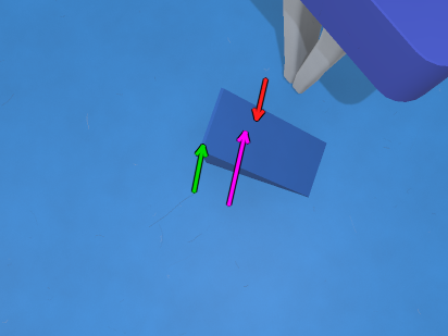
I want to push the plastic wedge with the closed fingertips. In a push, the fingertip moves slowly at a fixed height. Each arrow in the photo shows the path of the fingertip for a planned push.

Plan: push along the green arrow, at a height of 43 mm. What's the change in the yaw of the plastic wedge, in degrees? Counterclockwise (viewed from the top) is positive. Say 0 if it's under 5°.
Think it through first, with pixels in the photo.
The push goes from [194, 191] to [202, 146].
In the photo, it goes mostly up.
The center of mass is at [251, 143]. Projected to the push's height, it's at [252, 135].
The push's line passes left of the center of mass.
Pushing up, left of the center of mass, turns it clockwise.
Answer: -18
